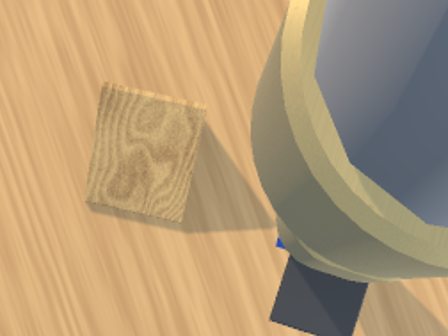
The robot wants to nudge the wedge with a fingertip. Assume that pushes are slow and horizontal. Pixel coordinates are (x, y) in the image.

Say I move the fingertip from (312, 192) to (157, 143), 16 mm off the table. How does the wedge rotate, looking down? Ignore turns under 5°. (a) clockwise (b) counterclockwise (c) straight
c
